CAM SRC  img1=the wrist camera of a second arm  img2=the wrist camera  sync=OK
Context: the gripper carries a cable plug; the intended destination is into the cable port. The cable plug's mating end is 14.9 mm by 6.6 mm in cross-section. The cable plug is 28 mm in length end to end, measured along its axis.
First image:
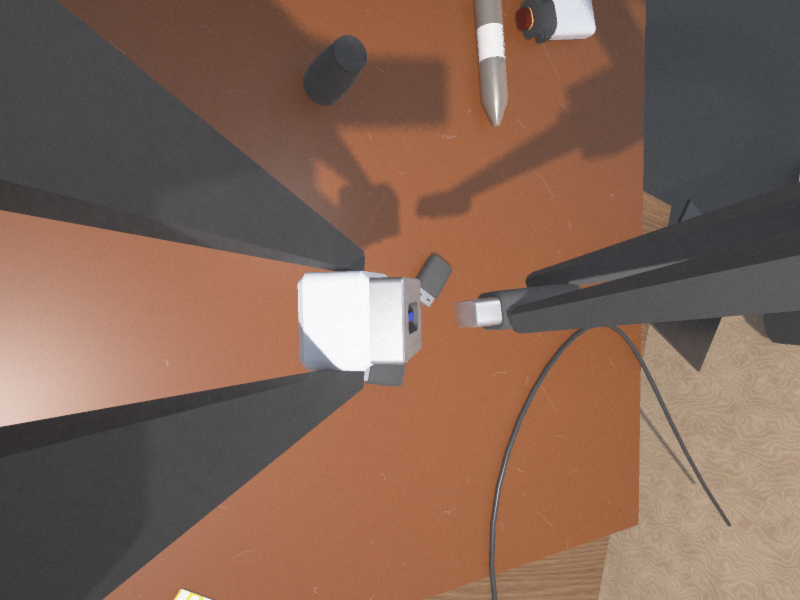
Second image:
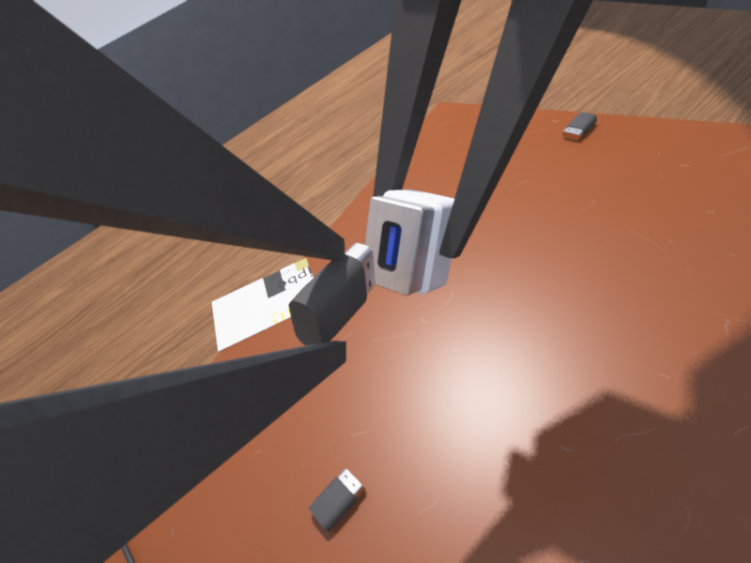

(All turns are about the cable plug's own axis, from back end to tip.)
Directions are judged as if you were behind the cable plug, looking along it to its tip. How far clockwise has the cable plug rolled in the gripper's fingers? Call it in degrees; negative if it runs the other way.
24

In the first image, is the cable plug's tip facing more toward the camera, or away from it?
toward

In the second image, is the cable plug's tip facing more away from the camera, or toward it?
away
